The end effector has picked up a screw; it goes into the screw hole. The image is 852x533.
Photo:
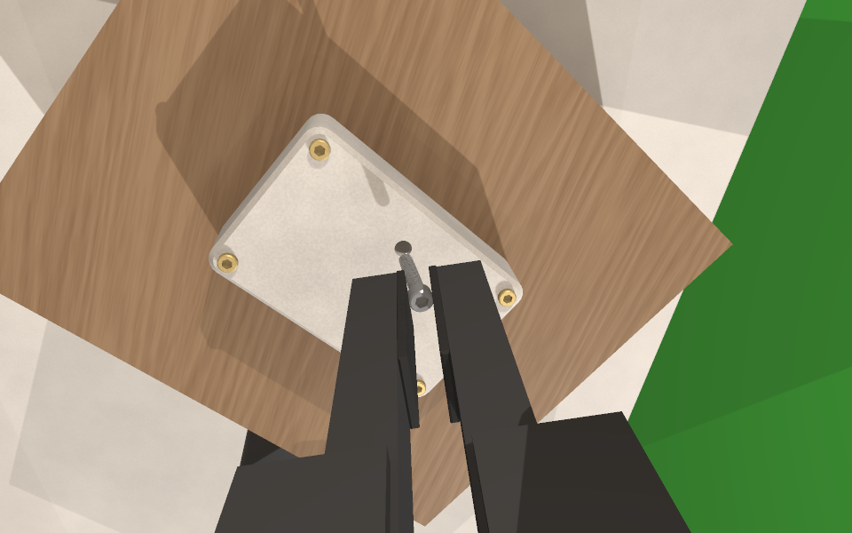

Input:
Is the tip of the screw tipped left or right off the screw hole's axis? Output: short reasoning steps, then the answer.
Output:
Tip at [405, 259]
20 mm back along its center line: [419, 295]
If it were straight, that would be at [413, 292]
The difference has a component of 5.5 px right
At about 4.03 px/mm, that's 5.5 / 4.03 = 1.4 mm
Its tail end leans asin(1.4 / 20) = 4° that way, so its tip points left
Answer: Left

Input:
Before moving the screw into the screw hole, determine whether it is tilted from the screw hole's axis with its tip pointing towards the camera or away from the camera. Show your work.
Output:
Tip at [405, 259]
20 mm back along its center line: [419, 295]
If it were straight, that would be at [413, 292]
The difference has a component of 4.0 px away from the camera
At about 3.55 px/mm, that's 4.0 / 3.55 = 1.1 mm
Its tail end leans asin(1.1 / 20) = 3° that way, so its tip points towards the camera
Answer: Towards
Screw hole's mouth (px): [403, 248]
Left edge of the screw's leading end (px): [398, 261]
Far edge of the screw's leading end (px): [407, 265]
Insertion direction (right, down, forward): [-0.12, -0.42, 0.90]
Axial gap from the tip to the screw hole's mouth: 8.1 mm
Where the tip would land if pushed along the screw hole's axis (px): [403, 248]
